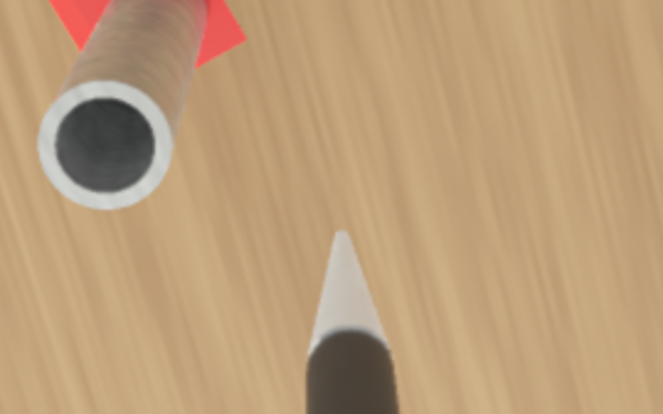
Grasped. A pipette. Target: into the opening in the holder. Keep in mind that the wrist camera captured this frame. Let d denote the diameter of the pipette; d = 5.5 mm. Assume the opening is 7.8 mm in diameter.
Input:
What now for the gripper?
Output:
Shift the pipette 19 mm left and 3 mm towards the camera. Then slide it straight in.

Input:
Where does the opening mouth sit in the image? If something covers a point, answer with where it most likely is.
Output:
(105, 145)

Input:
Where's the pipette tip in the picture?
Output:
(341, 236)

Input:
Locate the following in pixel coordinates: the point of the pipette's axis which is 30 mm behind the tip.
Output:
(350, 371)

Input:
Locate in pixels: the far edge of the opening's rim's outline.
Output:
(98, 193)

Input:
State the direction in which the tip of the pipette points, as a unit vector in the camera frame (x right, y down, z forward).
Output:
[-0.09, -0.22, 0.97]

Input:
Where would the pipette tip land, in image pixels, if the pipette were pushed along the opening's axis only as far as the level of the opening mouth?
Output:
(340, 222)
